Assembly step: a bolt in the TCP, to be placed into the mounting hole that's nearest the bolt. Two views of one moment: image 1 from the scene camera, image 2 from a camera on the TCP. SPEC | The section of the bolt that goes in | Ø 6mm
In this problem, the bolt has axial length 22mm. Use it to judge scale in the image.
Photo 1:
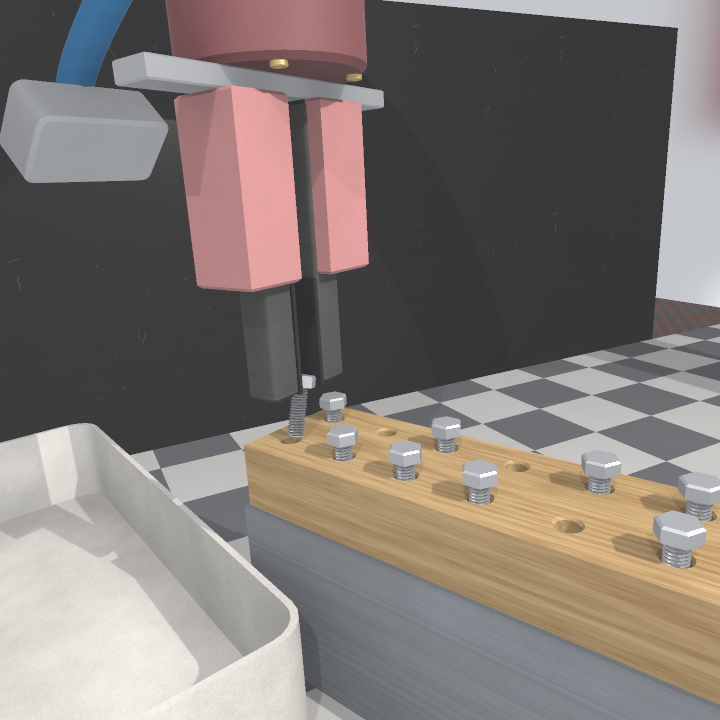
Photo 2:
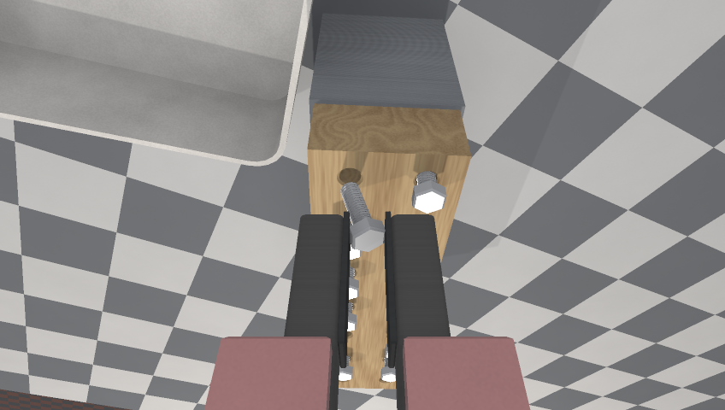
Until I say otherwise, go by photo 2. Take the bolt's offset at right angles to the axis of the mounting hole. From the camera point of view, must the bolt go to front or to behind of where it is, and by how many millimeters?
To front, 2.8 mm

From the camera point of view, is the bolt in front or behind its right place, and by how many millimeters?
Behind, 2.8 mm

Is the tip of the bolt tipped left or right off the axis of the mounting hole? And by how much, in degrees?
Left, 16 deg

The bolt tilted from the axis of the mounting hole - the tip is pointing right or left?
Left

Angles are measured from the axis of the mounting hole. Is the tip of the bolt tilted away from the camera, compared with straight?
Yes

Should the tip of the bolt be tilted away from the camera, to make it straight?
No
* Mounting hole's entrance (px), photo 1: [290, 439]
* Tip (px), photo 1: [295, 436]
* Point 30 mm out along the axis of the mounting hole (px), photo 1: [283, 358]
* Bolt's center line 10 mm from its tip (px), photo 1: [298, 407]
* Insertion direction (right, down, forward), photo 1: [0.05, 0.96, 0.27]
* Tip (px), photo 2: [349, 188]
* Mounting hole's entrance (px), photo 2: [350, 177]
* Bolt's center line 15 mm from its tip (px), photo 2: [362, 223]
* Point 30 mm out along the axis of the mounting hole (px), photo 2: [347, 256]
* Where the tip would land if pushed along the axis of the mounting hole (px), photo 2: [349, 184]
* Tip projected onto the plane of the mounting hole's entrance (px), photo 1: [295, 441]
